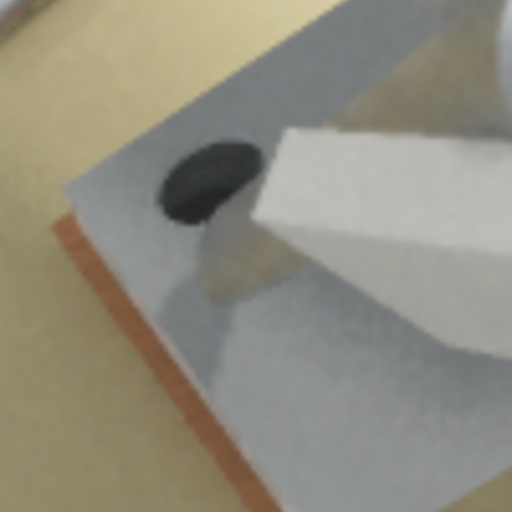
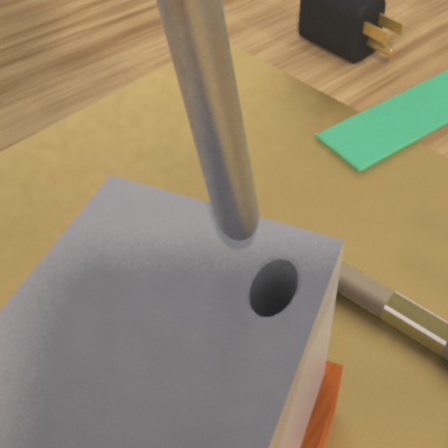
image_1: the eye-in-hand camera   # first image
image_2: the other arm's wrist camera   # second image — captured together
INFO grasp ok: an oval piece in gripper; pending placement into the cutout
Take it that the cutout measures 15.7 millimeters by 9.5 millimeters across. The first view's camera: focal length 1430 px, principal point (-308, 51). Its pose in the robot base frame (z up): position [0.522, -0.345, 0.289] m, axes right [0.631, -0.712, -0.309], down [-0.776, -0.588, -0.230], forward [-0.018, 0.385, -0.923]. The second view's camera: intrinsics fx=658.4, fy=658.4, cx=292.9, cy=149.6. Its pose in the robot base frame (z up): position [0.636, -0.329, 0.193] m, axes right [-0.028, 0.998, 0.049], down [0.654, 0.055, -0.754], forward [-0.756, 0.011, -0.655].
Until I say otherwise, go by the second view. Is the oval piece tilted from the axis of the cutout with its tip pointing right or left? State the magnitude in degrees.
7° right

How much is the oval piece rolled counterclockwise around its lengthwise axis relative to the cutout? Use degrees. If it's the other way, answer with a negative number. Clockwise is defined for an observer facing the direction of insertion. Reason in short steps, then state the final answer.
Across its tip, its midline runs from (219, 216) to (253, 208)
Matched to the cutout, that would run from (220, 208) to (252, 216)
So it's rolled about 33° counterclockwise
Final answer: 33

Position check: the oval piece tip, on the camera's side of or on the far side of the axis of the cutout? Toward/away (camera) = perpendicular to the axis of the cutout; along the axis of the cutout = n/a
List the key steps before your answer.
Tip at (236, 212), cutout at (274, 284)
Gap along the axis ≈ 13.9 mm
Pushed straight in, it lands at (237, 256)
Its miss has a component of 28.2 px away from the camera
Scale that way ≈ 3.71 px/mm
Offset = 28.2 / 3.71 = 7.6 mm
Final answer: Far side

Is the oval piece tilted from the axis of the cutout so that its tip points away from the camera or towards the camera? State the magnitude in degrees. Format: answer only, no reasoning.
8° away

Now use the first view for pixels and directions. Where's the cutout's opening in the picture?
(211, 181)

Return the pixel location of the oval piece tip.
(235, 250)

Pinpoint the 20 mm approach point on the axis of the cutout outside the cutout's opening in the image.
(216, 158)

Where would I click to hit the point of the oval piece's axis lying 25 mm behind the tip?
(287, 218)

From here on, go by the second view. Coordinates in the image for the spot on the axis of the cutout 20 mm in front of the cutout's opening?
(277, 219)

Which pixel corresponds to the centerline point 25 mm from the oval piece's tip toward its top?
(218, 129)

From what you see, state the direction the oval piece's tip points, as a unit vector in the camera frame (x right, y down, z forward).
[0.06, 0.65, 0.76]

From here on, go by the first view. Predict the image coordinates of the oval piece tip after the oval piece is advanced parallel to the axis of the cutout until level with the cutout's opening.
(231, 261)
